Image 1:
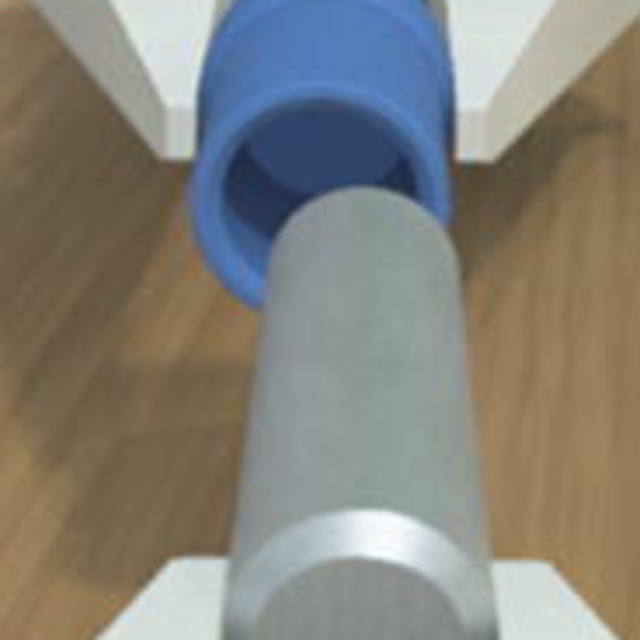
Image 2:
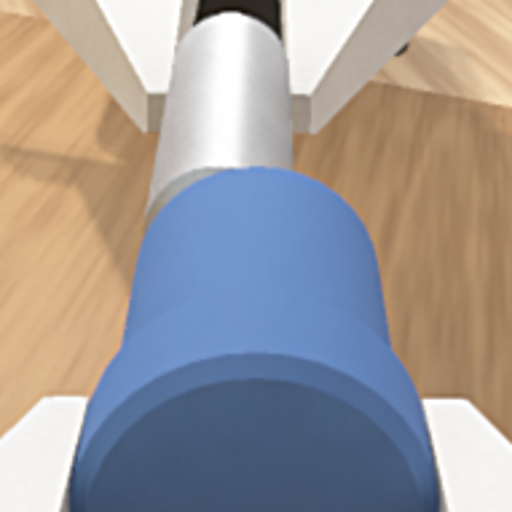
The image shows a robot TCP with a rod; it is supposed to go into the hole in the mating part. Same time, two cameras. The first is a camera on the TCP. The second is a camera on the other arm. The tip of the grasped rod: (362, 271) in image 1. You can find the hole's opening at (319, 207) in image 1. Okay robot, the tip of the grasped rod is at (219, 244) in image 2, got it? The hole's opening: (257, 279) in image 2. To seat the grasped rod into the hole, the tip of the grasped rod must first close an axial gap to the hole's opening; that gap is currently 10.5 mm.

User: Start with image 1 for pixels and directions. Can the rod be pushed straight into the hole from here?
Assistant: No. Shift the rod 3.6 mm left and 1.2 mm closer to the camera. Then push it straight in.
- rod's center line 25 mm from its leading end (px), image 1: (361, 411)
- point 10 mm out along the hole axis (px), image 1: (316, 251)
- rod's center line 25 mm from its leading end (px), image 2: (225, 149)
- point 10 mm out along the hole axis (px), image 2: (257, 233)
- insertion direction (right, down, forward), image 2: [0.02, 0.25, -0.97]
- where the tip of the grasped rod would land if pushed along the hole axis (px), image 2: (216, 293)
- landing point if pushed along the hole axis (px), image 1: (363, 223)
